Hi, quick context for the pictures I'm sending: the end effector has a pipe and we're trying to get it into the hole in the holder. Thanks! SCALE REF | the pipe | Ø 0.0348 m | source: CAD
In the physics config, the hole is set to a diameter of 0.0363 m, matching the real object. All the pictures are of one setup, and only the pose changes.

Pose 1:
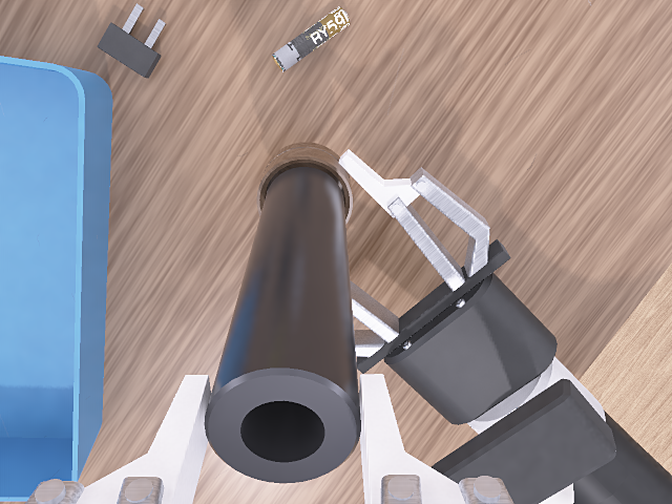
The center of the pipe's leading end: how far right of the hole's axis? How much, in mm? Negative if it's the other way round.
0.1
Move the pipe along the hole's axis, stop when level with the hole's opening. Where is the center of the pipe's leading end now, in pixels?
(305,202)
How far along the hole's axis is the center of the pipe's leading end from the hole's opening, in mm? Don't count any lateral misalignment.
2.5 mm

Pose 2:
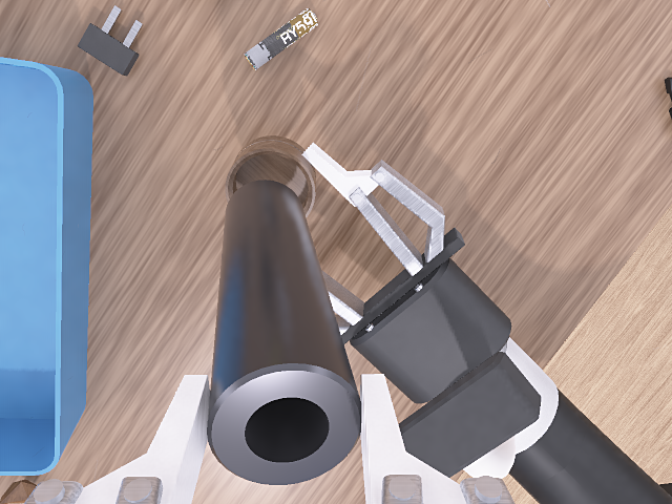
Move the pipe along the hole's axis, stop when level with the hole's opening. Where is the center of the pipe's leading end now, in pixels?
(269,199)
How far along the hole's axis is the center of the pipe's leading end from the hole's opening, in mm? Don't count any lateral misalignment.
21.3 mm

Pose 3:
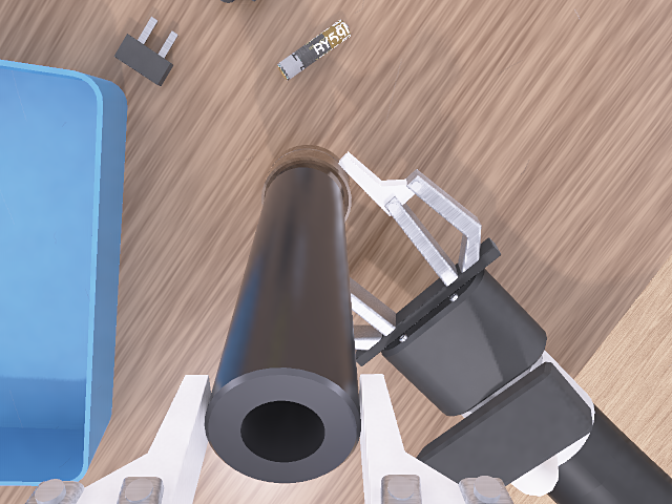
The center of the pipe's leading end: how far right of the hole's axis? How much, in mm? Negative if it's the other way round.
-0.8
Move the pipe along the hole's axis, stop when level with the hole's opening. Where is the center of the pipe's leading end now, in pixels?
(305,192)
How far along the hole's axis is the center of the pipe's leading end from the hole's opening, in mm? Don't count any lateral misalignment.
17.3 mm

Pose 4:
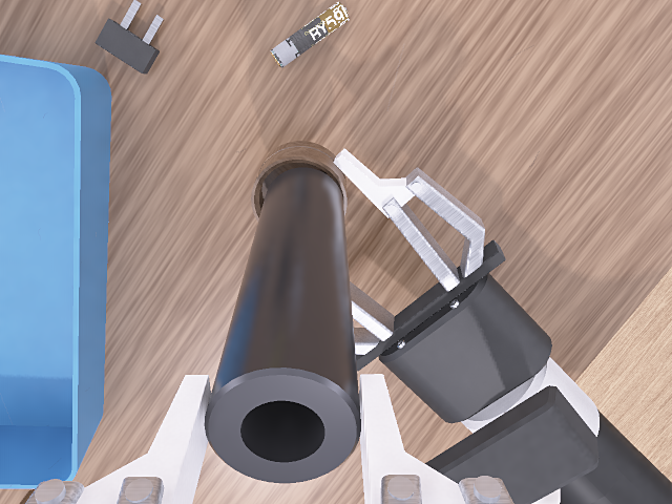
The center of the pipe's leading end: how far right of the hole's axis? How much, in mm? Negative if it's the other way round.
2.4
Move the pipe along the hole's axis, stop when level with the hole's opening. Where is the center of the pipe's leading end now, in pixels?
(304,202)
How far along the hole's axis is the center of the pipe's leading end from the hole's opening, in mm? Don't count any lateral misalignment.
2.7 mm

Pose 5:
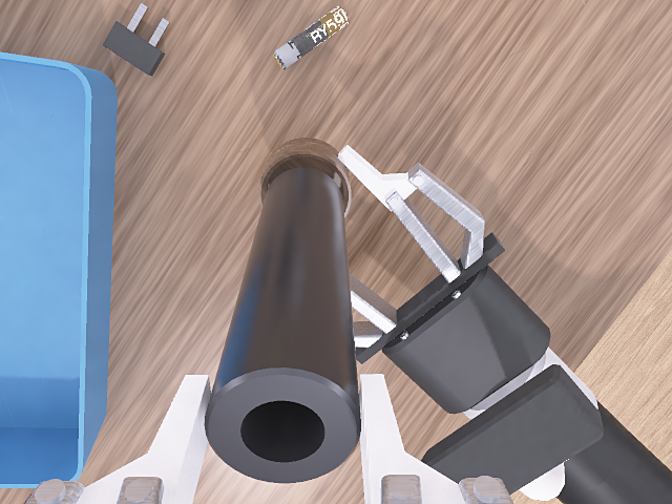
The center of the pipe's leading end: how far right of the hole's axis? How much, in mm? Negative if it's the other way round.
0.0
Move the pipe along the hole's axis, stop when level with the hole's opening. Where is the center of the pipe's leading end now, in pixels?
(304,196)
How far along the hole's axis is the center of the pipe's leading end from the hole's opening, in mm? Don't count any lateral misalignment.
10.3 mm

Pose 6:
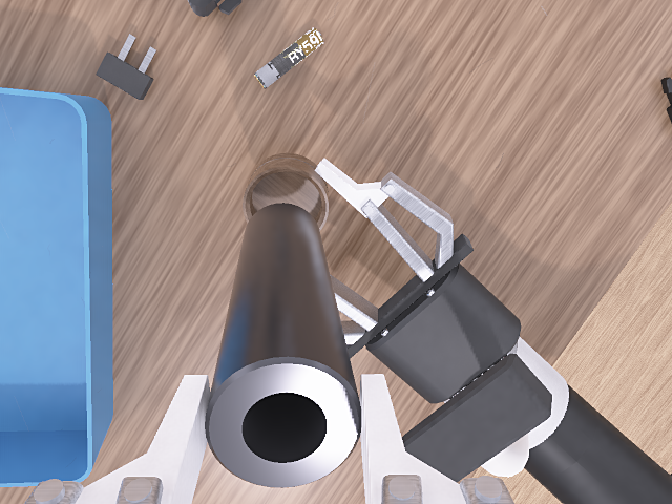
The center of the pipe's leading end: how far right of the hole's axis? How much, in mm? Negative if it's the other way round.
0.7
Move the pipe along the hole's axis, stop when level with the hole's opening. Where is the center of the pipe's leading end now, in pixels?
(286,214)
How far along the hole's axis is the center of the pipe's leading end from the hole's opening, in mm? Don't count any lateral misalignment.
29.3 mm

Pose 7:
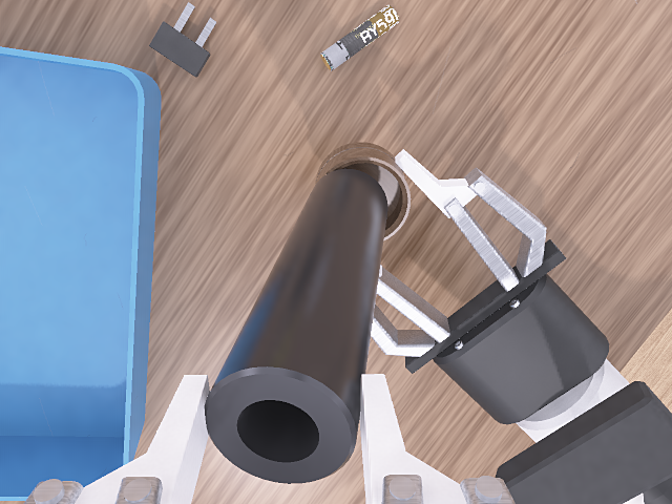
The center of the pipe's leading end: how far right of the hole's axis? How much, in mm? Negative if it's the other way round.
-6.5
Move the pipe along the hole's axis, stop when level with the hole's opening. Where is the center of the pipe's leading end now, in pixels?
(348,204)
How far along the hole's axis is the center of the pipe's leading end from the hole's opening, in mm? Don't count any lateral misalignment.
2.9 mm

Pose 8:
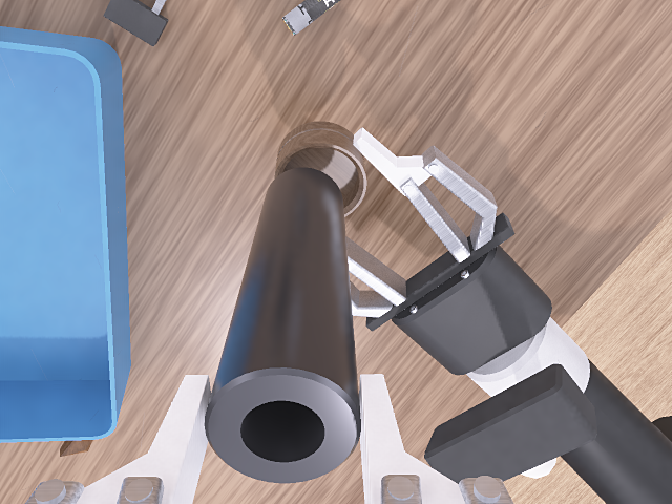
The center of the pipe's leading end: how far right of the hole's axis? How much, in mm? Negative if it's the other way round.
-7.3
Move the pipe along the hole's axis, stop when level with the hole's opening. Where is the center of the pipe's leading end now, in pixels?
(304,187)
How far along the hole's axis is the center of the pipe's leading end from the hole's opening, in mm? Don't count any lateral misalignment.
14.5 mm
